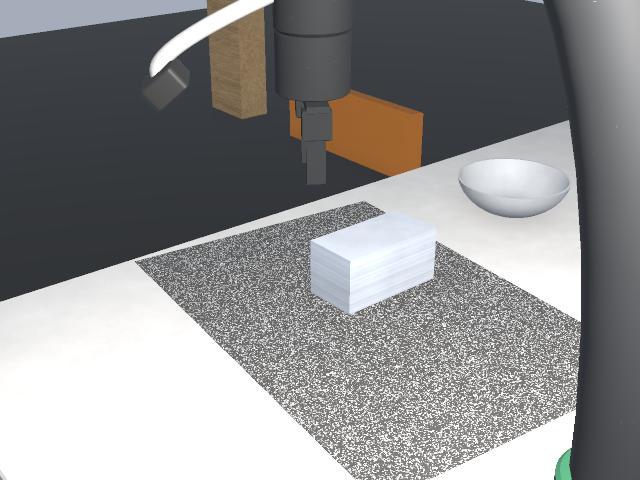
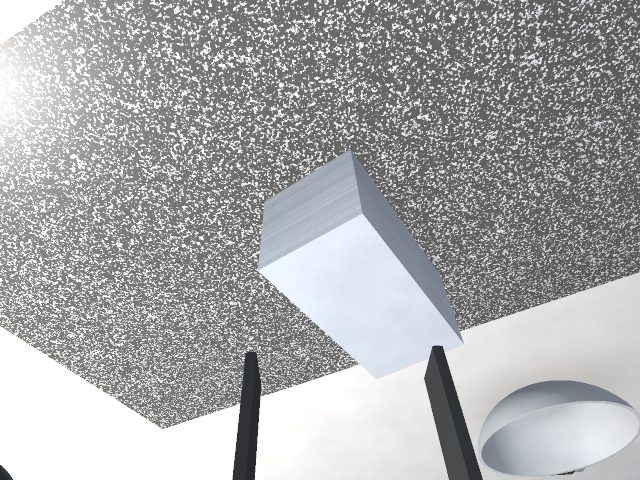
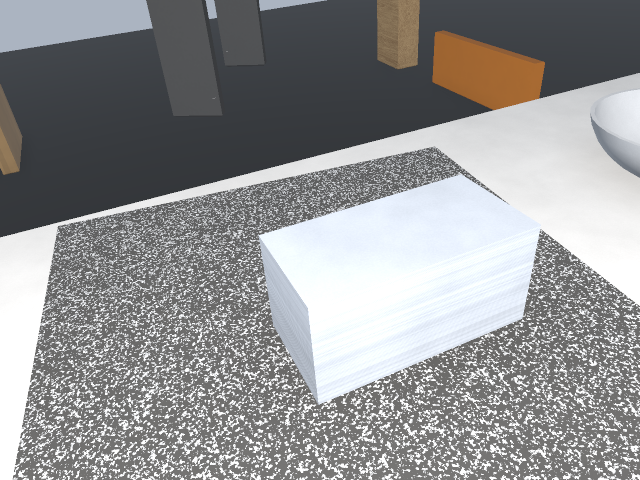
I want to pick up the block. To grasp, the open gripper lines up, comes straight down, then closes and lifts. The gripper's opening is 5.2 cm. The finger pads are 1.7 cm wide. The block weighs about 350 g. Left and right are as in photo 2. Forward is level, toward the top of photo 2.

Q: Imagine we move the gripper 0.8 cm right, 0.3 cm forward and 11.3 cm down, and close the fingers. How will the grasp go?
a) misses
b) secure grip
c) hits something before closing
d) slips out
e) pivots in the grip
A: d

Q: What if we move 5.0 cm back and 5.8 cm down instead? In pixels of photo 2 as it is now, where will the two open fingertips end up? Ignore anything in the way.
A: (277, 323) and (385, 320)

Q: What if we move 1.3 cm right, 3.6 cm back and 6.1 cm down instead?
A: (303, 297) and (414, 293)

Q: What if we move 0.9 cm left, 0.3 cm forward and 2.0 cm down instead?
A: (235, 313) and (389, 308)

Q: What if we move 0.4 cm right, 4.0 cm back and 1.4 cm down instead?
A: (281, 396) and (414, 391)

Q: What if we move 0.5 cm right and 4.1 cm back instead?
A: (281, 431) and (422, 425)

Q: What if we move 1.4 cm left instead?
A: (214, 368) and (383, 362)

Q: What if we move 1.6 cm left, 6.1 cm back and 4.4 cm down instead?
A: (242, 363) and (353, 359)
